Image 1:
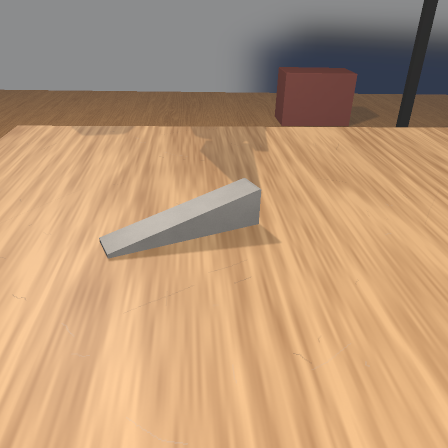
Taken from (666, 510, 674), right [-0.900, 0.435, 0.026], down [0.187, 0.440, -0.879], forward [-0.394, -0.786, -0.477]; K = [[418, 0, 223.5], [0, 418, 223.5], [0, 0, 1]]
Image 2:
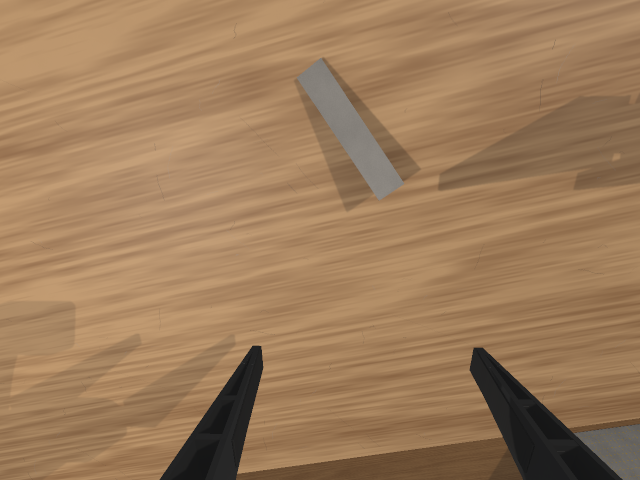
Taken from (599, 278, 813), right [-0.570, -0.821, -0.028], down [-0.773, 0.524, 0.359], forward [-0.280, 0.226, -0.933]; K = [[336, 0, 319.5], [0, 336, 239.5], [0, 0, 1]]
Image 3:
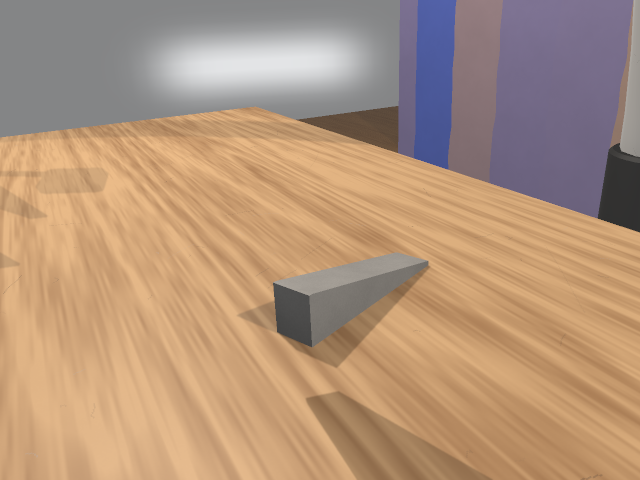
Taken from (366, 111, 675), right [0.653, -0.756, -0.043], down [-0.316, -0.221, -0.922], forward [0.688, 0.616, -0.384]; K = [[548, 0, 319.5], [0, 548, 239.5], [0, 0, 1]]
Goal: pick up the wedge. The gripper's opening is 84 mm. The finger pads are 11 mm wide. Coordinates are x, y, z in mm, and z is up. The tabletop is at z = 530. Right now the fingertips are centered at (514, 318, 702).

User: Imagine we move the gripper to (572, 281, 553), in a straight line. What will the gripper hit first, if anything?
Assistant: Nothing

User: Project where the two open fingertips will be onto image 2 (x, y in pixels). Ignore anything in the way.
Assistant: (290, 146) and (403, 145)
